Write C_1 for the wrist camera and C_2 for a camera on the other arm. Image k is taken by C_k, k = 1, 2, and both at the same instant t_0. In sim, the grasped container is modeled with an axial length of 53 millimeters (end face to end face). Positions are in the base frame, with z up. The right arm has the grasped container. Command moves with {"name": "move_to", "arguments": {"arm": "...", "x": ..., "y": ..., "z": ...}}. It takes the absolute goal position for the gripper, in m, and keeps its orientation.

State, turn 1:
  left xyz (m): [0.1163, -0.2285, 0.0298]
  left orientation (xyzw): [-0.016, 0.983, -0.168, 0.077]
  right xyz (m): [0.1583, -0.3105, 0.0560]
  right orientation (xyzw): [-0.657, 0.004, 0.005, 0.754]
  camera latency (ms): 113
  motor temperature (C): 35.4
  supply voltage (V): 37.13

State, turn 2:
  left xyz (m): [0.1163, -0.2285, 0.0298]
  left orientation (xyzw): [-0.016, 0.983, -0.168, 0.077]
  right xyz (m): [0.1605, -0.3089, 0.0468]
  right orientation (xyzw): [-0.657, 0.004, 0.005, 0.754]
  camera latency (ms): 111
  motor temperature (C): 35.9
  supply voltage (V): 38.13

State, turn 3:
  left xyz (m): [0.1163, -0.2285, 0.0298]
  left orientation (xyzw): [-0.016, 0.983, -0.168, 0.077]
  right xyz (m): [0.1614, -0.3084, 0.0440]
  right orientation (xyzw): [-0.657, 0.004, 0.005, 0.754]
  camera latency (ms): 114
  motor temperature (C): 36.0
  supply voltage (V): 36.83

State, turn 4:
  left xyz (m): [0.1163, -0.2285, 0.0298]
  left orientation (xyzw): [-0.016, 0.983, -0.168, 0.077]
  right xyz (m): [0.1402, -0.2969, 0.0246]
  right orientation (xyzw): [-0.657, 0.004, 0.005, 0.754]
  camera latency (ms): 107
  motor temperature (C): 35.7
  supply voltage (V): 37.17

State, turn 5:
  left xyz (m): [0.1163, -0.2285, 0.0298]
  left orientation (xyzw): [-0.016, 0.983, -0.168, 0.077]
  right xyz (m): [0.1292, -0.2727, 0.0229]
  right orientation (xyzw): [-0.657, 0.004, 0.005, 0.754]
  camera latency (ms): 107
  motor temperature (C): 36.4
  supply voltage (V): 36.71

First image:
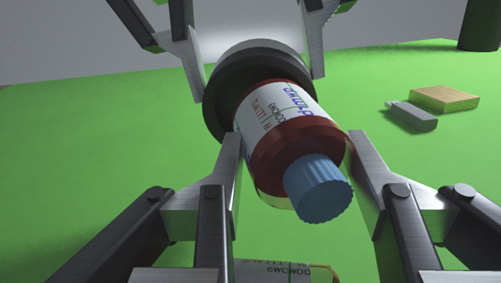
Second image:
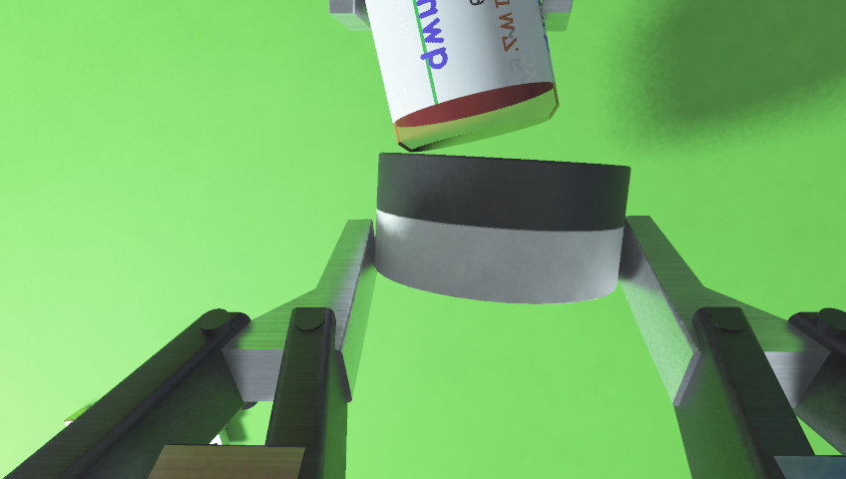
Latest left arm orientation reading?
[-0.016, 0.983, -0.168, 0.077]

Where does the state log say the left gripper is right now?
[0.1163, -0.2285, 0.0298]
